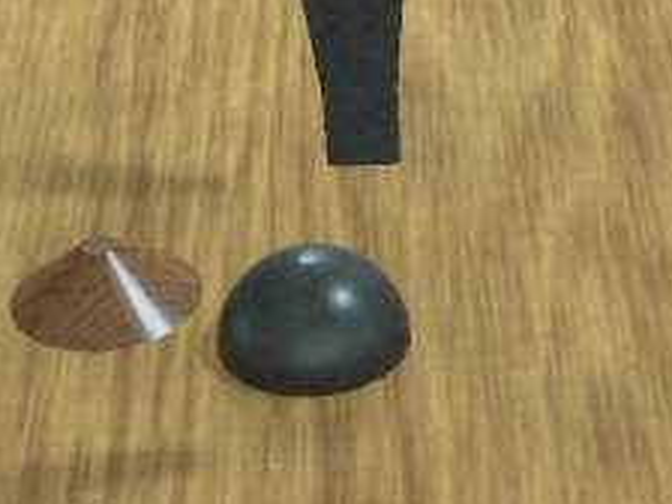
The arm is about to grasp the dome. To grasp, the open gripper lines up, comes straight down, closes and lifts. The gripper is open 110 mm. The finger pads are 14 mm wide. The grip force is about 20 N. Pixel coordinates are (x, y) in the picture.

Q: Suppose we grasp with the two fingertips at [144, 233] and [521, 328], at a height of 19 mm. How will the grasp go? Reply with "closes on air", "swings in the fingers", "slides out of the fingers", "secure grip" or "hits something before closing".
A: slides out of the fingers
